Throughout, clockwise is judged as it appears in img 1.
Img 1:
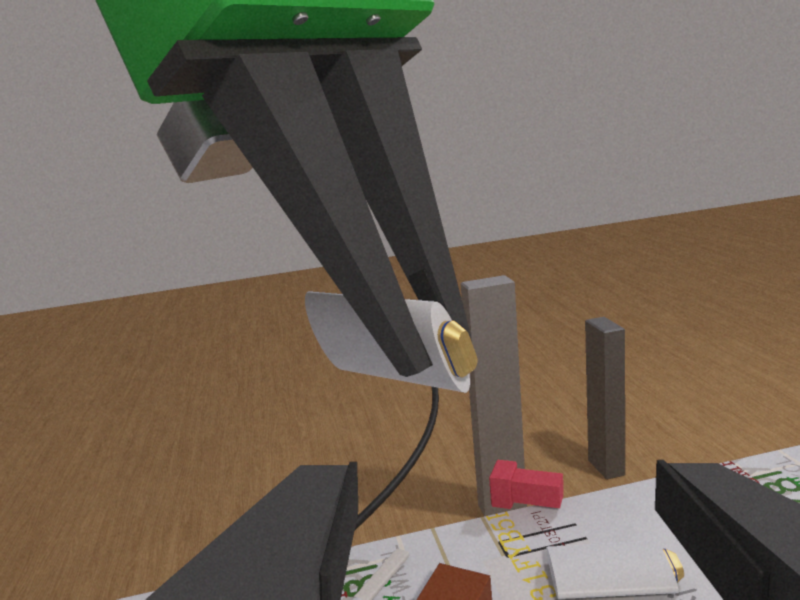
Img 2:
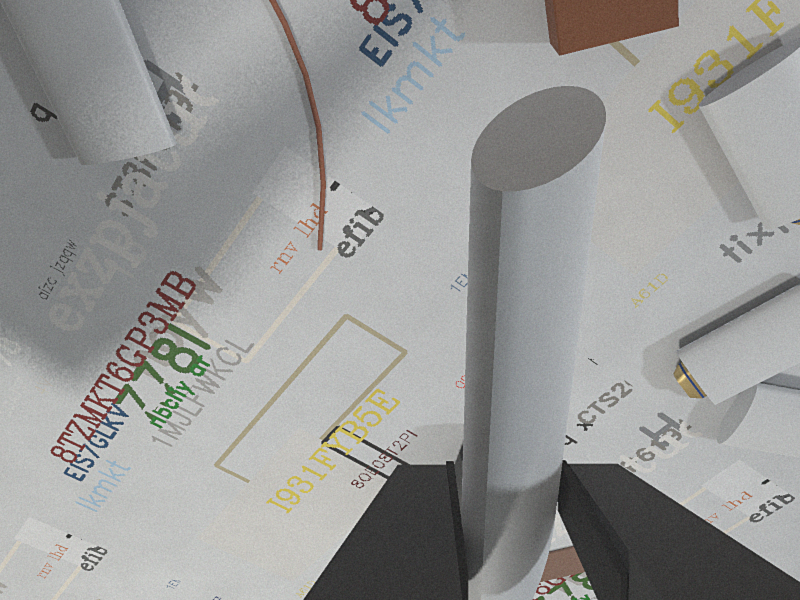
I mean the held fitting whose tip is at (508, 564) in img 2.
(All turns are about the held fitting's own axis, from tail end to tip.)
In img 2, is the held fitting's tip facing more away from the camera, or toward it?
Away
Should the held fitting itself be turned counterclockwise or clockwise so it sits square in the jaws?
Clockwise
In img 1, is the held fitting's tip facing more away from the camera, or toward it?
Toward
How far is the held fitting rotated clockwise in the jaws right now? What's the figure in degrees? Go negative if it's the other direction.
-19
